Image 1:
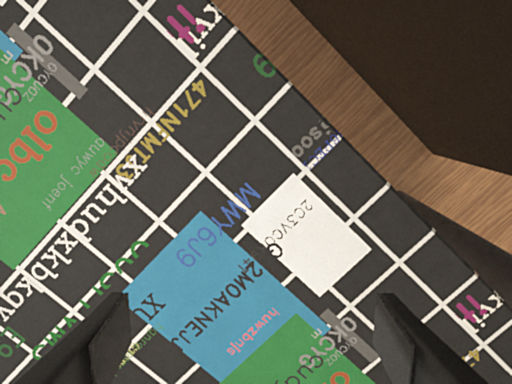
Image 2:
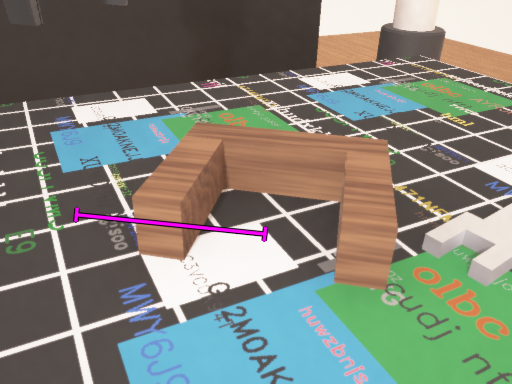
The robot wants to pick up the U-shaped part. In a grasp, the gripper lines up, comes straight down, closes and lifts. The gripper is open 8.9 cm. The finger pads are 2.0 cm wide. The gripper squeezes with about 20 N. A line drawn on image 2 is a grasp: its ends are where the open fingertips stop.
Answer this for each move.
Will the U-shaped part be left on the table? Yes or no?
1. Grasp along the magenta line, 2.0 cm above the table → No
